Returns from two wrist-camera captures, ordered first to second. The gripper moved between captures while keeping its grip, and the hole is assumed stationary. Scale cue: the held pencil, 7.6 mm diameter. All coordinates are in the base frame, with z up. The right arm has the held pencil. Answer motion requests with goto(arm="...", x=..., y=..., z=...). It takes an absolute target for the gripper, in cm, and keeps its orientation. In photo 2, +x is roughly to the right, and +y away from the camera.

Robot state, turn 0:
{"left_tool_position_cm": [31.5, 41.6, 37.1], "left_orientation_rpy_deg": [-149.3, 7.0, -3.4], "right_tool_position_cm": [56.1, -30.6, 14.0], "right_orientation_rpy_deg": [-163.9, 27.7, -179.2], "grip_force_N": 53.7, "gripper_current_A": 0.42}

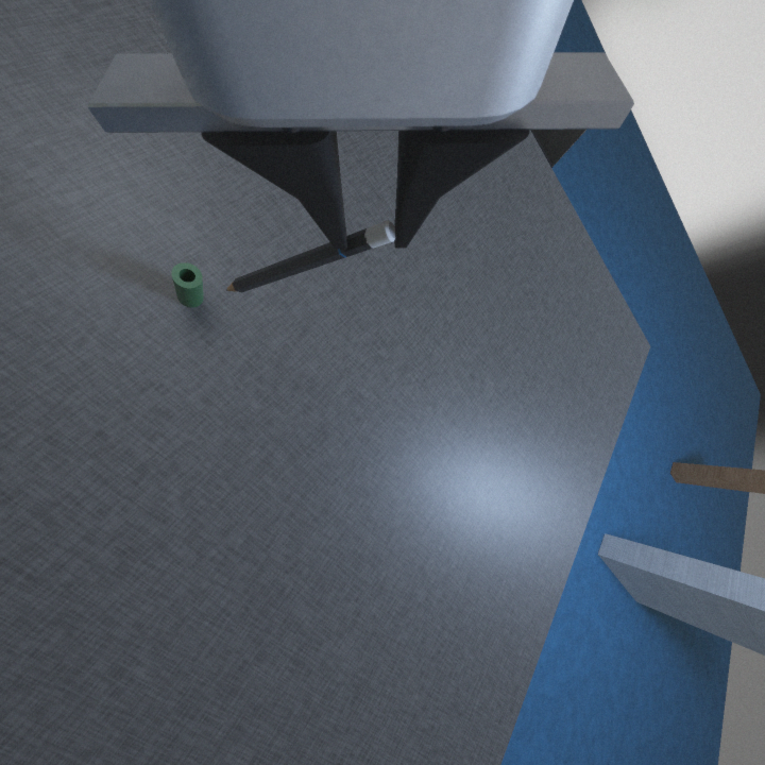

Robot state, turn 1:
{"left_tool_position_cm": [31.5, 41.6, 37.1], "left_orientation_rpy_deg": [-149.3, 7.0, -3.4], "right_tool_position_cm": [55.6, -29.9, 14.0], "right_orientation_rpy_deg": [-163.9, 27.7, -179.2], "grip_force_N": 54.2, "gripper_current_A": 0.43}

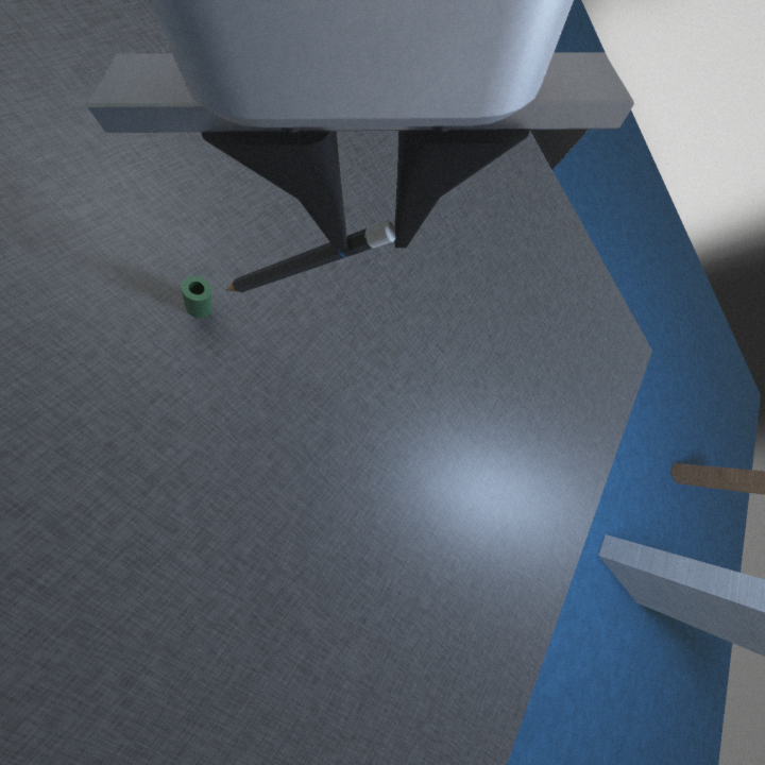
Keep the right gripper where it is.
goto(arm="right", x=55.6, y=-29.9, z=14.0)
